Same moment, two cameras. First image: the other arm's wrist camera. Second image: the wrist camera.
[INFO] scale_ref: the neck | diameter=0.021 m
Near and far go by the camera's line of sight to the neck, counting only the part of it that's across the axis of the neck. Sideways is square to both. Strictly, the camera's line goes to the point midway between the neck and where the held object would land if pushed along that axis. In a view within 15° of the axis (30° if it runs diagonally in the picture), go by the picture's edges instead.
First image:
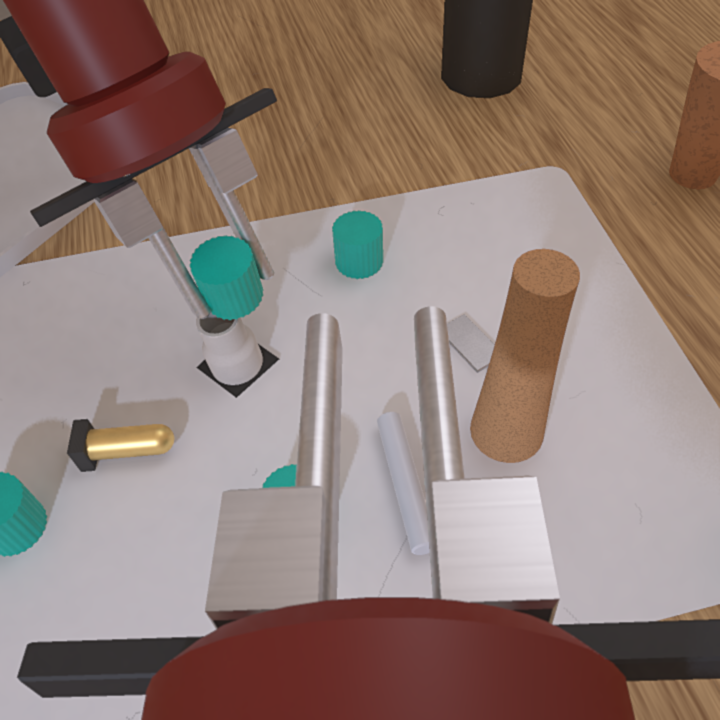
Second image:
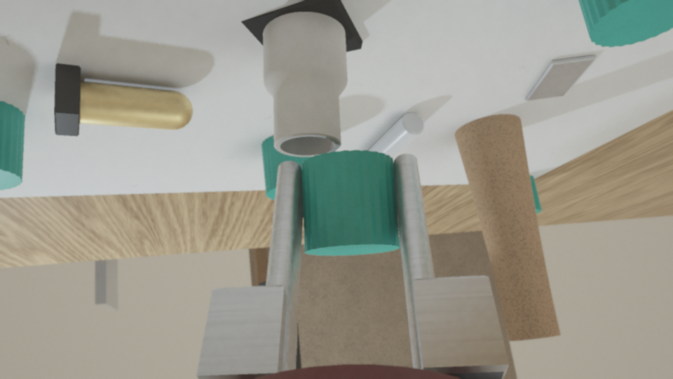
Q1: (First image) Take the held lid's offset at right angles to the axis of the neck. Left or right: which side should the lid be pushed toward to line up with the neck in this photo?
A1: left
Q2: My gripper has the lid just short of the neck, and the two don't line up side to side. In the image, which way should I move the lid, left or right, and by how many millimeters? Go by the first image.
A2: Left, 11.6 mm
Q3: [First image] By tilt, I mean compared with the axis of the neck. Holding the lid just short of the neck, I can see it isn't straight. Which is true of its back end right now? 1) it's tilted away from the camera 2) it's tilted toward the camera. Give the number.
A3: 2
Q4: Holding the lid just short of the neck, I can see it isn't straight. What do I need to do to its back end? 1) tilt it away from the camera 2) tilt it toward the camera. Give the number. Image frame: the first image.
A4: 1
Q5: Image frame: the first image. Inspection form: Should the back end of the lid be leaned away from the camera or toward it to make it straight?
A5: The back end should be leaned 2° away from the camera.
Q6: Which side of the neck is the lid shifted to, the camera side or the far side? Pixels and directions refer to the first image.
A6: The far side, 3.8 mm.
